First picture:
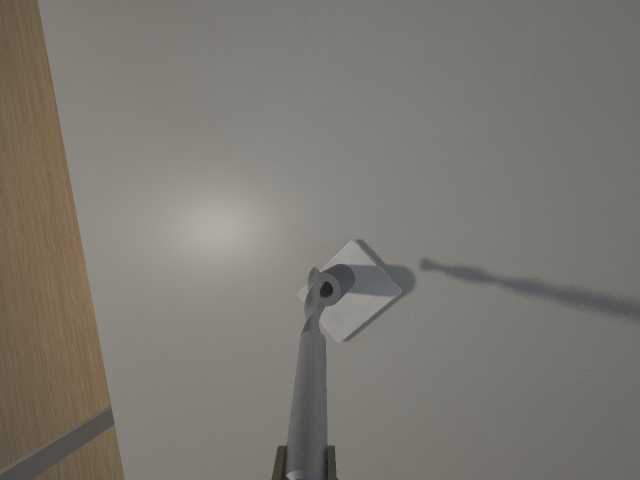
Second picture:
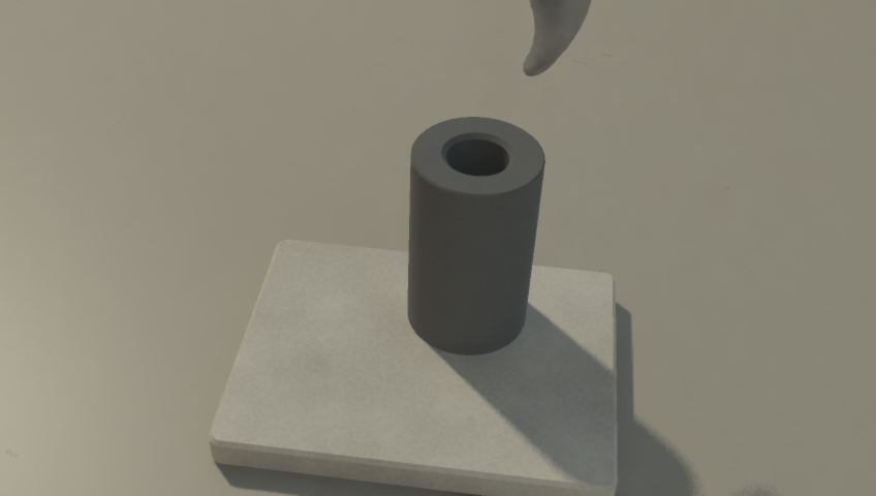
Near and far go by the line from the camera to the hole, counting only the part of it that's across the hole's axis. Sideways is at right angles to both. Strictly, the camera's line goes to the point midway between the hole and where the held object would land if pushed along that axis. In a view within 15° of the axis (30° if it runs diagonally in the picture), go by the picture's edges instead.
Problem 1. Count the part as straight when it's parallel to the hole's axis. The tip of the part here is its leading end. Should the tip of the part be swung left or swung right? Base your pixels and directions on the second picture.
It should be swung right.
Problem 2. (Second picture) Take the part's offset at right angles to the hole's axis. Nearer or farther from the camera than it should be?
farther
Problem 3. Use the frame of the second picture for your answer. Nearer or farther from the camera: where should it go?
nearer
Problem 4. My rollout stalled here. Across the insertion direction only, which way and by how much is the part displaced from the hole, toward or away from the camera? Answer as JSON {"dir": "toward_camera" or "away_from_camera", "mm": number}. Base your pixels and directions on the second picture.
{"dir": "away_from_camera", "mm": 11.3}
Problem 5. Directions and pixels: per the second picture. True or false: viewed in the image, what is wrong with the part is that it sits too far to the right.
True
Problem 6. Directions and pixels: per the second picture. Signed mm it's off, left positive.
-11.4 mm
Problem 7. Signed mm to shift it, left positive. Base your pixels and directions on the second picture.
11.4 mm
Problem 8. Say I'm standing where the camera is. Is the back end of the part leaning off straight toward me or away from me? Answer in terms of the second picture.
Toward
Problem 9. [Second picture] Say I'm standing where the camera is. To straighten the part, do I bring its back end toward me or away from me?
Away
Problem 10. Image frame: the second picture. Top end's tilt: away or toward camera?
toward
